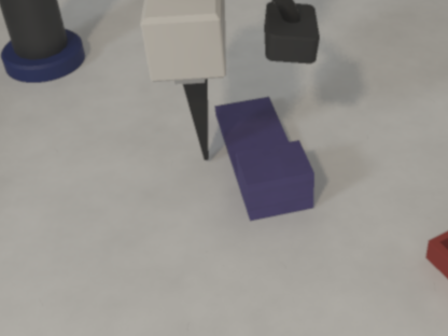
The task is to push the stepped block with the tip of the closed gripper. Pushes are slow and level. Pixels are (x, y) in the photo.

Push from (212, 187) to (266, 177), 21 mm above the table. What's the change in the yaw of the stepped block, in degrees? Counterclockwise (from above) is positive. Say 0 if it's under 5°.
15
